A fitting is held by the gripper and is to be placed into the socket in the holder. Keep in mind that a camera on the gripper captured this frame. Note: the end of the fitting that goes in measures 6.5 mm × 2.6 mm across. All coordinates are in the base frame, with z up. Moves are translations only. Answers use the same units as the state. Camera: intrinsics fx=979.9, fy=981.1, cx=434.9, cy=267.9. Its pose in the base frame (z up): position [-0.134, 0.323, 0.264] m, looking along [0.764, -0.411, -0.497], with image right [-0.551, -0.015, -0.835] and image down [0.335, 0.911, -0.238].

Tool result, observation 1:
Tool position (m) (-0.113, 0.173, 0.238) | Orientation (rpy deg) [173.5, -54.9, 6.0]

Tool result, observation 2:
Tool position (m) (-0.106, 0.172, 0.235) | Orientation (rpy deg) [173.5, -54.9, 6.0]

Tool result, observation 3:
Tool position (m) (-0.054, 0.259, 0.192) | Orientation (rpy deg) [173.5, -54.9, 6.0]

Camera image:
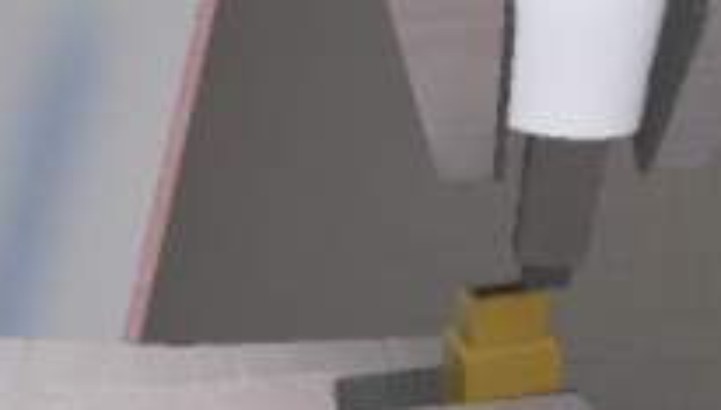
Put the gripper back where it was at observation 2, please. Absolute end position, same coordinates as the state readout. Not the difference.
(-0.106, 0.172, 0.235)
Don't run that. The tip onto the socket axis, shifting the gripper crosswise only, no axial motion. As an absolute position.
(-0.049, 0.257, 0.195)
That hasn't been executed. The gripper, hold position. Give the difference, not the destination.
(0.000, 0.000, 0.000)
